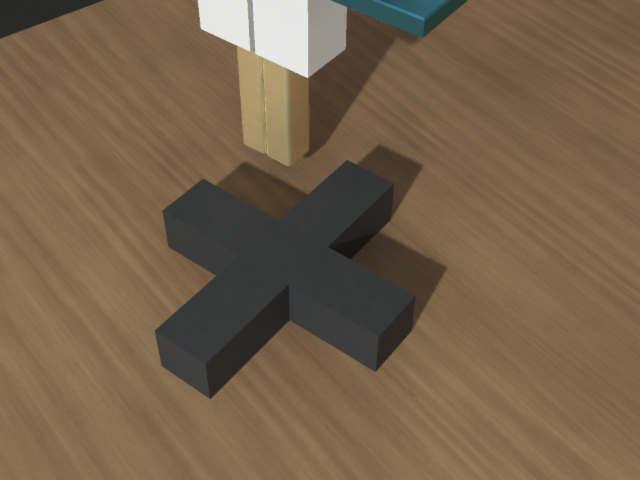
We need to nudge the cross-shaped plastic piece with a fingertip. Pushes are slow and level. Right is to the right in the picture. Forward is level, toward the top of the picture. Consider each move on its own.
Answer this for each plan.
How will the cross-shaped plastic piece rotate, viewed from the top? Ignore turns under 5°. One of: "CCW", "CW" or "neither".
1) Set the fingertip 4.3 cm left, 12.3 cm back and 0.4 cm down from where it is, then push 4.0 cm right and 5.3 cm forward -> neither
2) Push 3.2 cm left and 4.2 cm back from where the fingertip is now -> CCW
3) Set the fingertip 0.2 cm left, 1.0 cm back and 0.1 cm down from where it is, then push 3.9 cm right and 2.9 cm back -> CW
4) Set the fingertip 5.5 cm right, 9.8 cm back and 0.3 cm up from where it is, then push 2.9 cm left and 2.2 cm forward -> neither
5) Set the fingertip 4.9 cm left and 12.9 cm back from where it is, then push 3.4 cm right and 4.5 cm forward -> neither
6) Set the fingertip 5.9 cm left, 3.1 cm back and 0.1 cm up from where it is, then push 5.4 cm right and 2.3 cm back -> neither
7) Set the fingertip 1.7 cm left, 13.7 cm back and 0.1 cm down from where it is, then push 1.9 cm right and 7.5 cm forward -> CW
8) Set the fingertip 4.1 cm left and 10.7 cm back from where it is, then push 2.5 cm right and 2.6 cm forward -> neither
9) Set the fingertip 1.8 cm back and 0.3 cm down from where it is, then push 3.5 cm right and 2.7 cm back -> CW
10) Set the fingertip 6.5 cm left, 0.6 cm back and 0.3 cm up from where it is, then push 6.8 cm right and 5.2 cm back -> neither
